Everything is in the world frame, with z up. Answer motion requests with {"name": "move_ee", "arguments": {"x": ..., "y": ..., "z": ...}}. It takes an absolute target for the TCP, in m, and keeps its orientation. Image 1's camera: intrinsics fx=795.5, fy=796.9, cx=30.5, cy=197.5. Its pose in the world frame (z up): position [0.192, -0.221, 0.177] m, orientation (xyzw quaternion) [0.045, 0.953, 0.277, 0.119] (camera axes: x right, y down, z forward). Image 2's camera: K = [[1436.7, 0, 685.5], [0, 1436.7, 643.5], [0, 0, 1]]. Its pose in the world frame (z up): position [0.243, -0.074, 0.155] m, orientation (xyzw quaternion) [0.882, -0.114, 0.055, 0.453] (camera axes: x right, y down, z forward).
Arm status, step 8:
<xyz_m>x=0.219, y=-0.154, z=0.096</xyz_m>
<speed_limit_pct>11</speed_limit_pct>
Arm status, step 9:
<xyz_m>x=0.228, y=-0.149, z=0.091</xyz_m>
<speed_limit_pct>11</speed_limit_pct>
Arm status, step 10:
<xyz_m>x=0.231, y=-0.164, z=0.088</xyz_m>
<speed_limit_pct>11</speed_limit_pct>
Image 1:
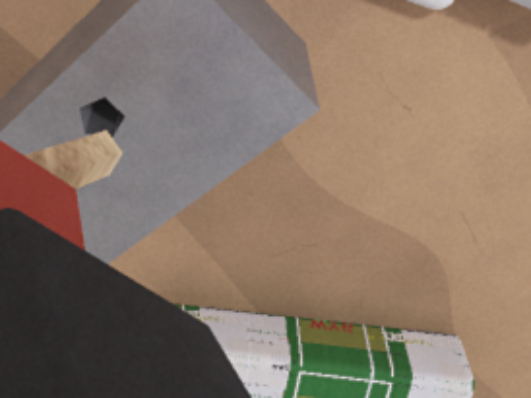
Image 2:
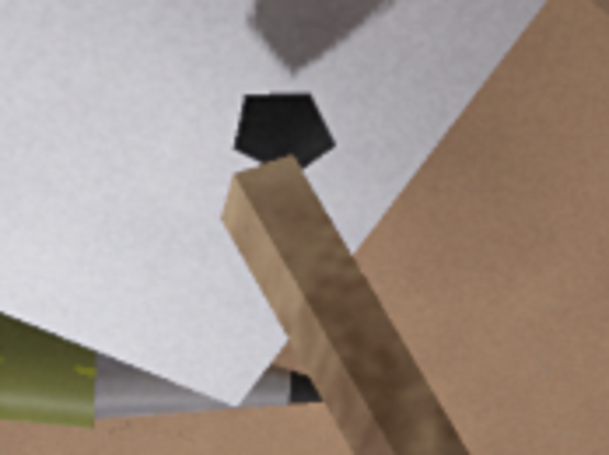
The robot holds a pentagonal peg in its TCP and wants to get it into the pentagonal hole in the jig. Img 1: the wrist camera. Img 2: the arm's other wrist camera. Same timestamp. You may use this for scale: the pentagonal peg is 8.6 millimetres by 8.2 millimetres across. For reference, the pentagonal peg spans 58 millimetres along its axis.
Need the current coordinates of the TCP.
x=0.231, y=-0.164, z=0.088
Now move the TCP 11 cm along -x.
{"name": "move_ee", "arguments": {"x": 0.121, "y": -0.164, "z": 0.088}}
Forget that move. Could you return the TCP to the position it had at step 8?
{"name": "move_ee", "arguments": {"x": 0.219, "y": -0.154, "z": 0.096}}
